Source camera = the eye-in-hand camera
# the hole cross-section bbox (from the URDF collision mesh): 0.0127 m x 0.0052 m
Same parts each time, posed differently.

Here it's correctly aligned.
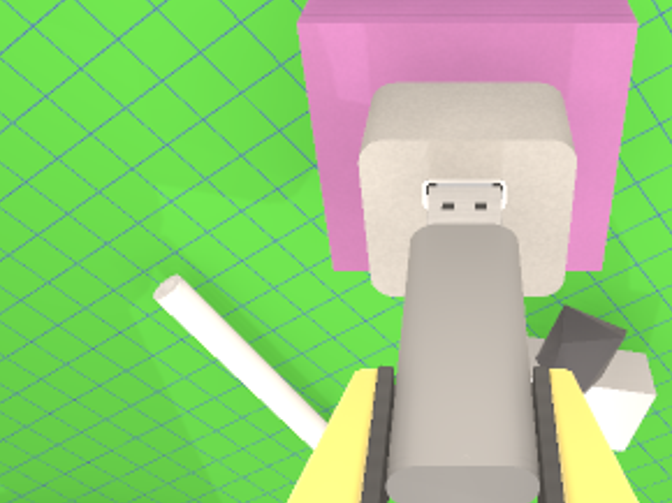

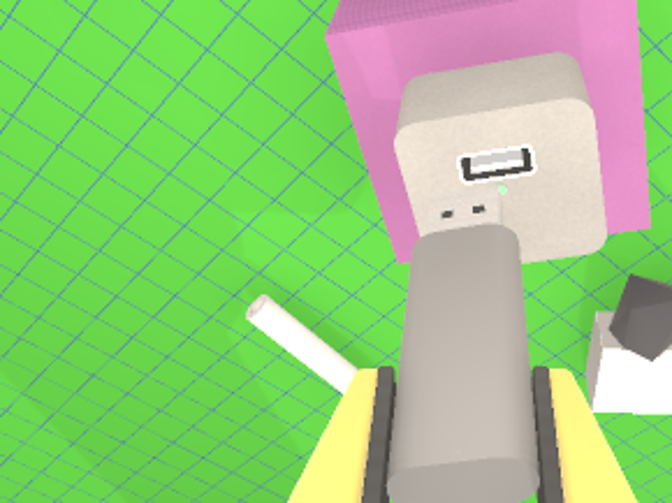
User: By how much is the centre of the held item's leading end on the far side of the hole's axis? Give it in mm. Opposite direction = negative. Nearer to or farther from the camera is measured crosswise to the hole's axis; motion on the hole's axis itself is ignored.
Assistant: 0.6

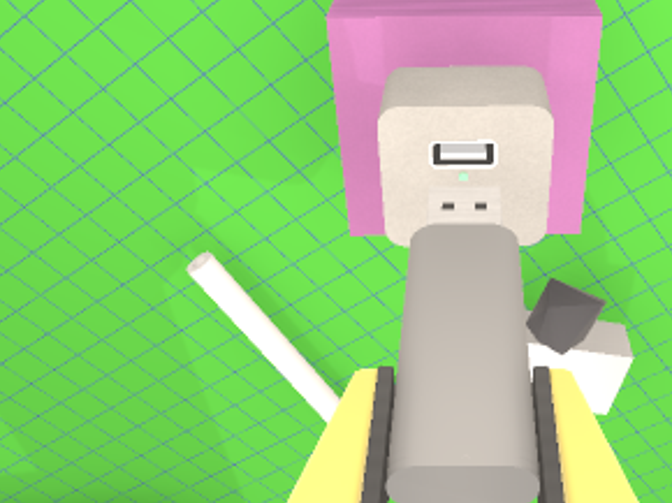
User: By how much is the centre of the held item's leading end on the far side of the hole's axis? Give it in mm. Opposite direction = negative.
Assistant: -8.0

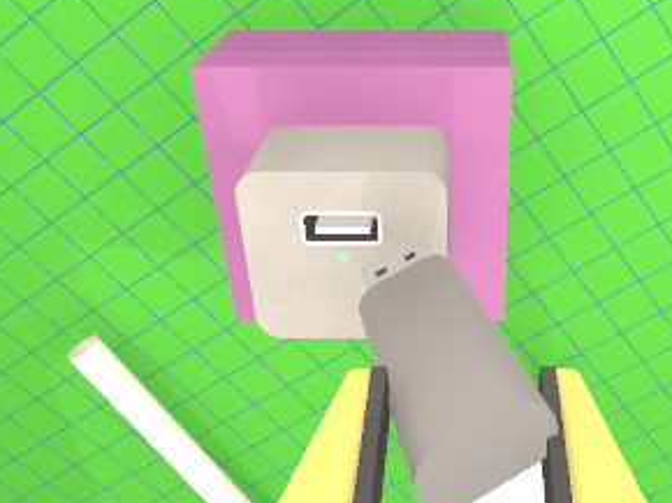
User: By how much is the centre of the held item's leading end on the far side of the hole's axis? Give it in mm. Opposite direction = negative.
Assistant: 2.9

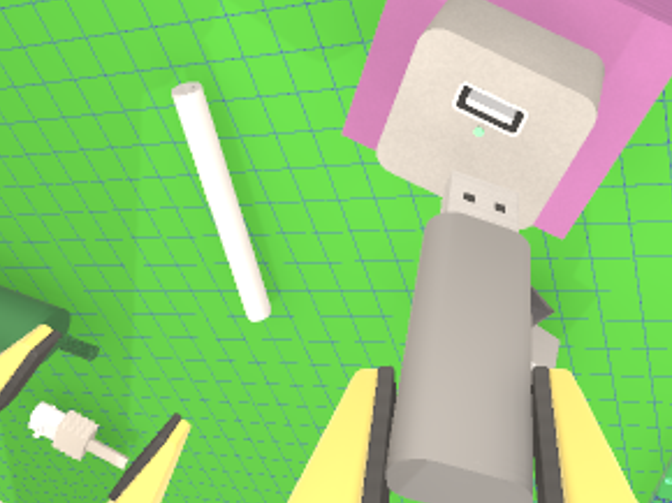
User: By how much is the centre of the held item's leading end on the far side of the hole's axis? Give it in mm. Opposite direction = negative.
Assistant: 2.9

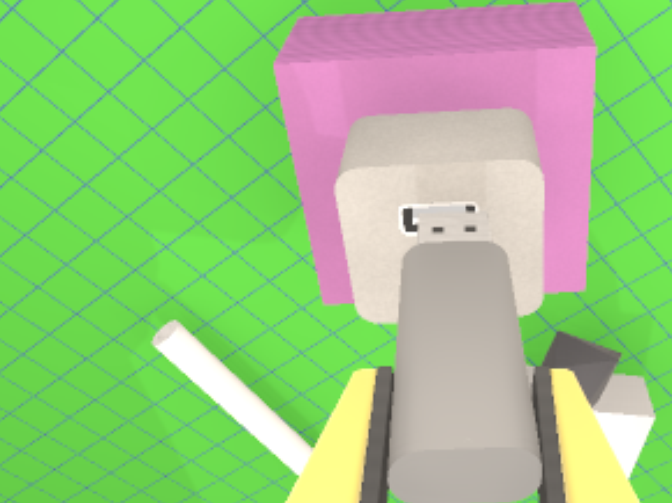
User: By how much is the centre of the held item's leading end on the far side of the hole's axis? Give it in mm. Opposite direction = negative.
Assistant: -0.6

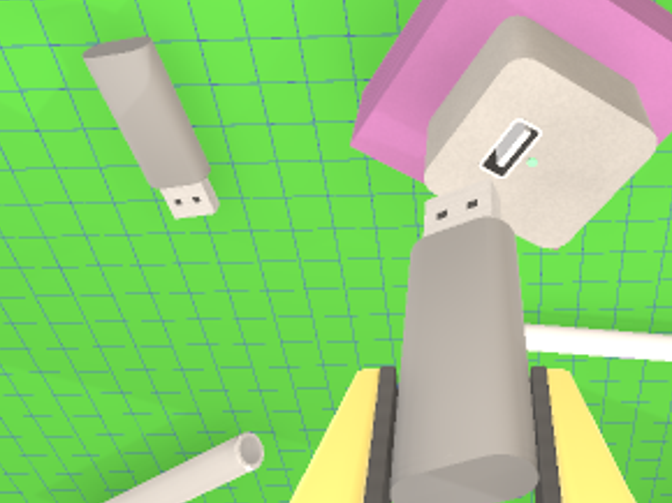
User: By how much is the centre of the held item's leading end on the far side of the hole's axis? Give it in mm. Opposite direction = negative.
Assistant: -3.9

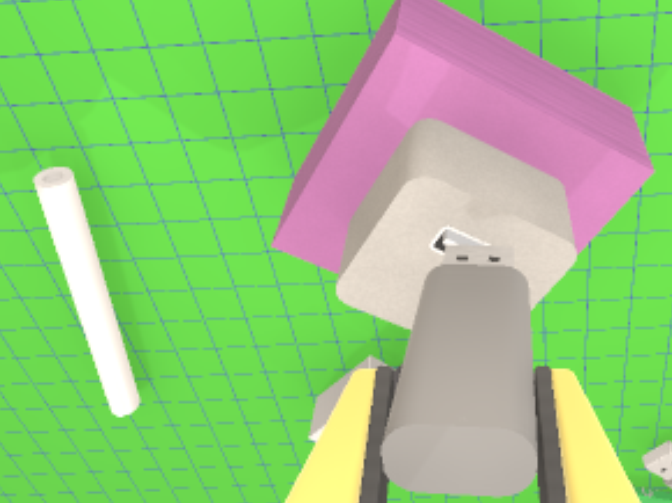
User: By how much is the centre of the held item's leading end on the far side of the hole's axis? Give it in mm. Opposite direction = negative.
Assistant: -2.5
